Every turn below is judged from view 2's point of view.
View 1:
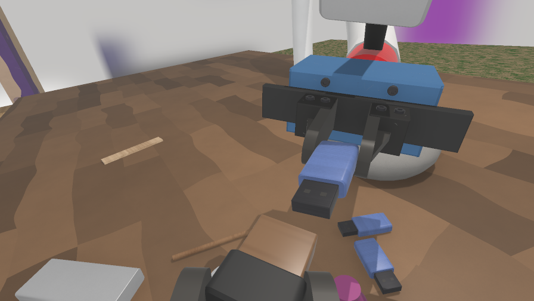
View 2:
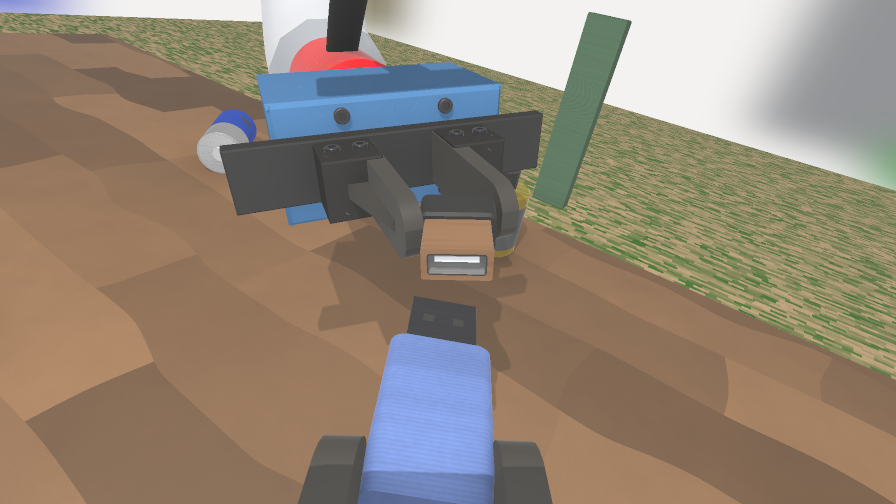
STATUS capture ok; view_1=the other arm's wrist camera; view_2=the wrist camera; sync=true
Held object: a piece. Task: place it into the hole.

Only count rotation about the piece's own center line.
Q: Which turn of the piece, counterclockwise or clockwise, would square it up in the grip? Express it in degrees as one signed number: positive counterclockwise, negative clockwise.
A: 8
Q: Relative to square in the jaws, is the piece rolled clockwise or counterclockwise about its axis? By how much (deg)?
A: 8° clockwise
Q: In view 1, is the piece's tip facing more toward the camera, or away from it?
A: toward
